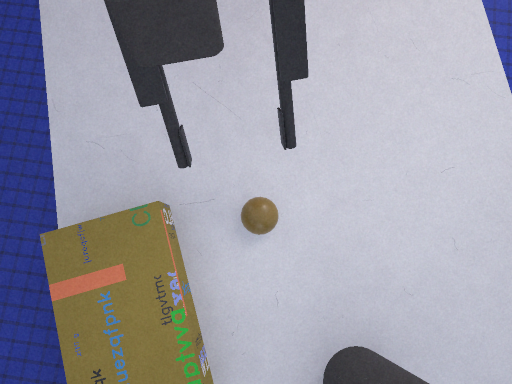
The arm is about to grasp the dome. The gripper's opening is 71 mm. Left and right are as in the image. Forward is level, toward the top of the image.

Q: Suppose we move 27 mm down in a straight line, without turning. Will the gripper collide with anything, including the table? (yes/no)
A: no
